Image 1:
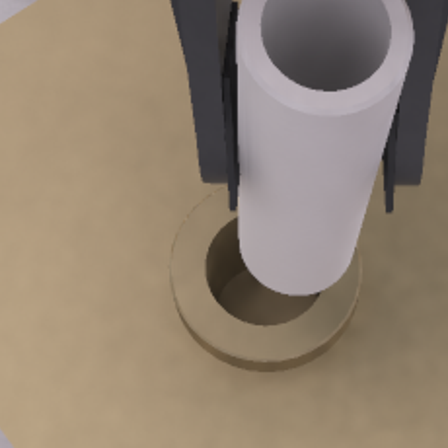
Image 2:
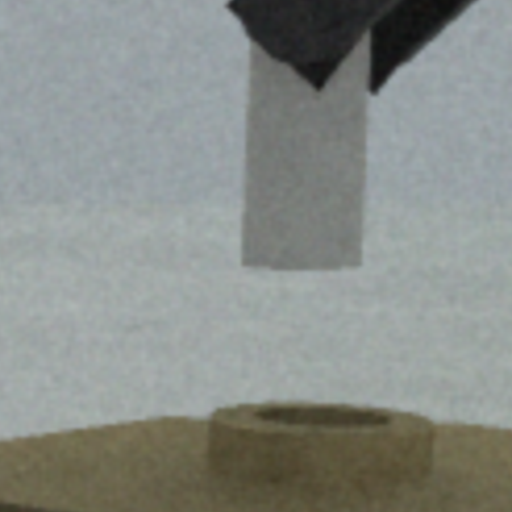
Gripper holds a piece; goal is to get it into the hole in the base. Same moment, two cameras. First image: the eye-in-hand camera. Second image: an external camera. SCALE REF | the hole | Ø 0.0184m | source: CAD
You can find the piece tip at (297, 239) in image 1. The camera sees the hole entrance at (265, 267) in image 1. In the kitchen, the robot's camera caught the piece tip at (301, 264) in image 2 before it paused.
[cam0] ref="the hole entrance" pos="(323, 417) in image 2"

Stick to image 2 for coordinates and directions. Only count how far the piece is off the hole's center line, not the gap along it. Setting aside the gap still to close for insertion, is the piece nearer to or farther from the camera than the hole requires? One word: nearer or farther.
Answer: nearer
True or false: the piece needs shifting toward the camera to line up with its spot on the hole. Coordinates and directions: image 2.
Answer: False
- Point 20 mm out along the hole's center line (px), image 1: (263, 219)
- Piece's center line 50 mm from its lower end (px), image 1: (320, 73)
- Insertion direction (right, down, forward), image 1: [-0.07, 0.18, 0.98]
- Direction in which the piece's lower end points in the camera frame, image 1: [-0.10, 0.15, 0.98]
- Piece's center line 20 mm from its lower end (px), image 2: (307, 111)
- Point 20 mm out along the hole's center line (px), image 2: (335, 264)
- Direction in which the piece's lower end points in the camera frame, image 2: [-0.03, 1.00, -0.04]
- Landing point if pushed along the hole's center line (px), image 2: (289, 418)
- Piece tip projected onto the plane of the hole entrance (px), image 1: (295, 285)
